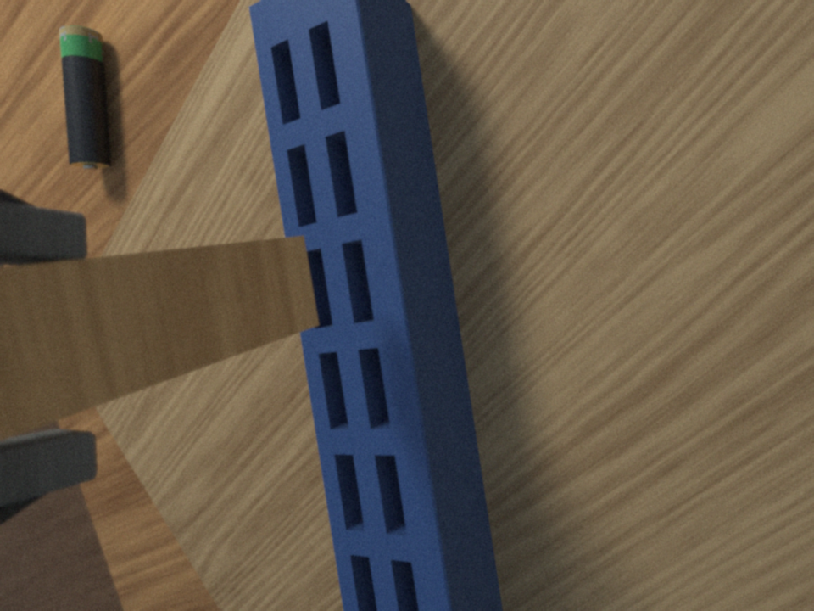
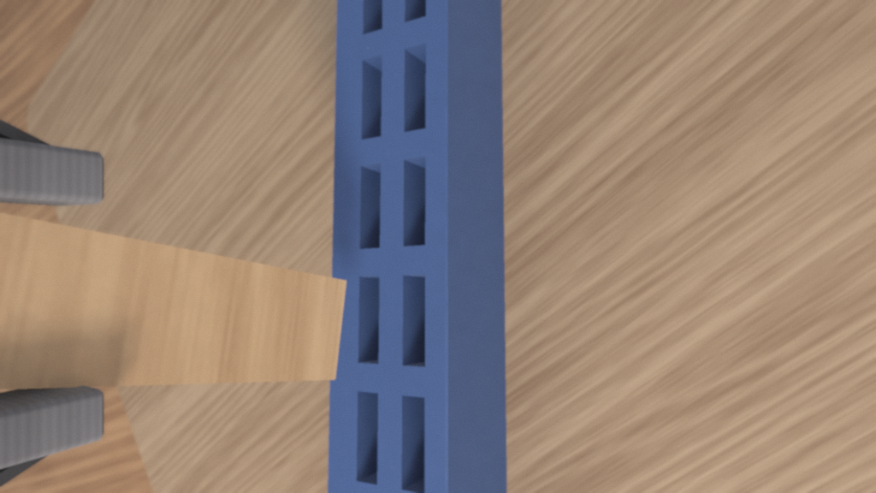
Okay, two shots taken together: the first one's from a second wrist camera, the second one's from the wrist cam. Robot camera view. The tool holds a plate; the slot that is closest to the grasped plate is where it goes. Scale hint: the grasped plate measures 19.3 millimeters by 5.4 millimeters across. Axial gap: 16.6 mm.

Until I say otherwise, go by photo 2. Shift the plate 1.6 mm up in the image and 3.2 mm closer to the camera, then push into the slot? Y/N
No. That move goes the wrong way. Tilt the plate's back end 5.1° down in the image, pivoting on its leading end. Turn it 2.9° counterclockwise, as seen from its back end. Move the plate 1.6 mm up in the image and 3.2 mm farther from the camera. Then push it straight in.
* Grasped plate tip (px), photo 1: (302, 281)
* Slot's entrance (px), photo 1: (357, 282)
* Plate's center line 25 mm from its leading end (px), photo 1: (214, 302)
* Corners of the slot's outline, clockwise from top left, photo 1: (341, 243), (361, 239), (374, 321), (354, 323)
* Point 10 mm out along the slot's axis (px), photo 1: (333, 284)
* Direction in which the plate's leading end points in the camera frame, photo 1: [0.45, -0.17, 0.88]
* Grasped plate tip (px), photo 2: (331, 328)
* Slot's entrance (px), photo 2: (368, 319)
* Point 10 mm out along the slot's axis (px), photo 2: (340, 320)
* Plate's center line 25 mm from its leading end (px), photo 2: (228, 320)
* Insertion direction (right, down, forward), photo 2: [0.50, 0.09, 0.86]
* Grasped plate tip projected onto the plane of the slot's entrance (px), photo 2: (380, 326)
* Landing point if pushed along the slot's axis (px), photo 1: (345, 278)
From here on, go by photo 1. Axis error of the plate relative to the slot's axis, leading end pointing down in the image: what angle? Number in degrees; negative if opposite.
-5.0
